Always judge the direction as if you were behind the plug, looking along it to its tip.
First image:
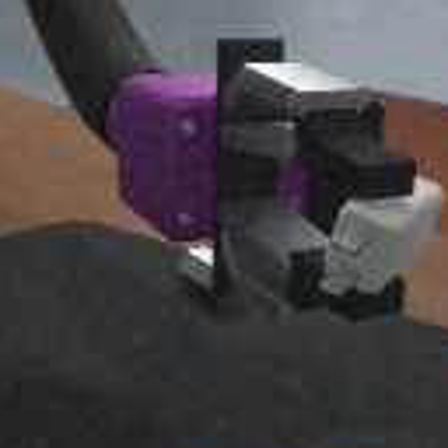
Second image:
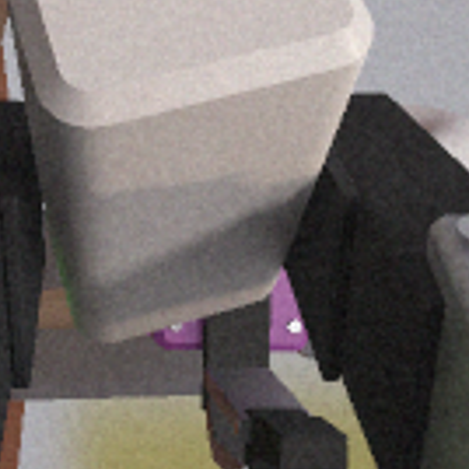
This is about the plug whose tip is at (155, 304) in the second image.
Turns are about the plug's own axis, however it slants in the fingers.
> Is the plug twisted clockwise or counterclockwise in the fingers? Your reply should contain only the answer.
counterclockwise
